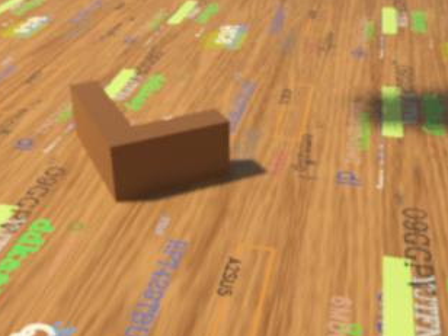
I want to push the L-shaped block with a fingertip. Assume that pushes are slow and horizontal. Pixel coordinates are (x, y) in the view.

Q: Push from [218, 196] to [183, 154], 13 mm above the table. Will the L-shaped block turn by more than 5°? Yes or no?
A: Yes
